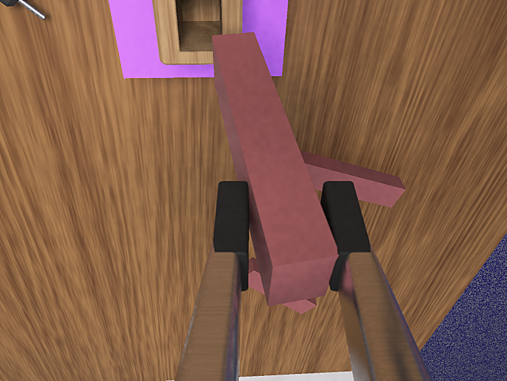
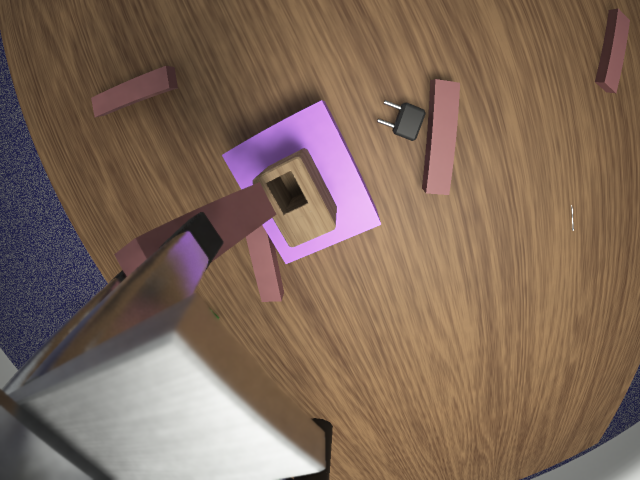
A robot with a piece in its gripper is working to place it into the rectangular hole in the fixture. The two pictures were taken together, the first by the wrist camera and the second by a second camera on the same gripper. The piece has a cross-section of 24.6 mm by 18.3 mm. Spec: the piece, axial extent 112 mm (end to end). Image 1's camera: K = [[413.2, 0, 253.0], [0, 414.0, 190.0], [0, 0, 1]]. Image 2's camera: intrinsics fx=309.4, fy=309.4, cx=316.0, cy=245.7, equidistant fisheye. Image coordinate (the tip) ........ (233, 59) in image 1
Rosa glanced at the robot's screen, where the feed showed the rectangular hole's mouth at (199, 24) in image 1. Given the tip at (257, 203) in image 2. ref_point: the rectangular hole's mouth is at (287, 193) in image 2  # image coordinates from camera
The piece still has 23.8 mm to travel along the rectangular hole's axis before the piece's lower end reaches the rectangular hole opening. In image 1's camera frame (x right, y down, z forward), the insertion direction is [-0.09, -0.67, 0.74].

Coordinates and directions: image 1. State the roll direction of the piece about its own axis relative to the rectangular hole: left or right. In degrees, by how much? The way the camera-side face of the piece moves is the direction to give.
left, 1.5°
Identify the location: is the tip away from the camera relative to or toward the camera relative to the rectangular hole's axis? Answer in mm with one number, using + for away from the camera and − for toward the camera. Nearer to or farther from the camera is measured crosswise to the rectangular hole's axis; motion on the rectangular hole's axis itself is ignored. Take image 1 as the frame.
7.2
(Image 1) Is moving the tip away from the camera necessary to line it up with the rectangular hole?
no
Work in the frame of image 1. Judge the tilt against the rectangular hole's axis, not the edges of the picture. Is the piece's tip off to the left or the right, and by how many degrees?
The left, 6.7°
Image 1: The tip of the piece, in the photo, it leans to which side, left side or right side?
left
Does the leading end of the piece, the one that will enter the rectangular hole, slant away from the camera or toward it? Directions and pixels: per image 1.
toward
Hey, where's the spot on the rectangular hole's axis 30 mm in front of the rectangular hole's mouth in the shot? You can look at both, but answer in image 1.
(199, 50)
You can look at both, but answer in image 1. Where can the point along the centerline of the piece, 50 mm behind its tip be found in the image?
(256, 134)
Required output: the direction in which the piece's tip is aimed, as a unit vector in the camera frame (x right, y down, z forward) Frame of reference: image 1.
[-0.20, -0.76, 0.61]
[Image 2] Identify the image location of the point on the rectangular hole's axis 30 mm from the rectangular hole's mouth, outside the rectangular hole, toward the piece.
(279, 206)
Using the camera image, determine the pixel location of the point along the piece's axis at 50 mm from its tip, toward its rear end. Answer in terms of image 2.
(218, 225)
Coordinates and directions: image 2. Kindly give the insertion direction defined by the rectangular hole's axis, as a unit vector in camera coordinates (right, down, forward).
[0.08, -0.44, 0.89]
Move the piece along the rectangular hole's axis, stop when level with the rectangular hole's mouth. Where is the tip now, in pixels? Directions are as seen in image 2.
(265, 193)
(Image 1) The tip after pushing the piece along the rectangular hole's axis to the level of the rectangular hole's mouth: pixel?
(230, 37)
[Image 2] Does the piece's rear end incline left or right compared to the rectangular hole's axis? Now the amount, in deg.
left, 10.0°
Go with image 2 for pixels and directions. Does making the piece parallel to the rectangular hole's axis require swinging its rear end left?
no
